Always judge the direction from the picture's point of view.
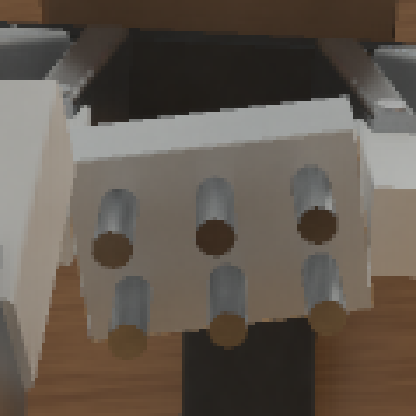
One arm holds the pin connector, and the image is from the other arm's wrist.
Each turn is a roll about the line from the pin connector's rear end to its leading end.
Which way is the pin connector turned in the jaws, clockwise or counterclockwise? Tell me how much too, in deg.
10° counterclockwise
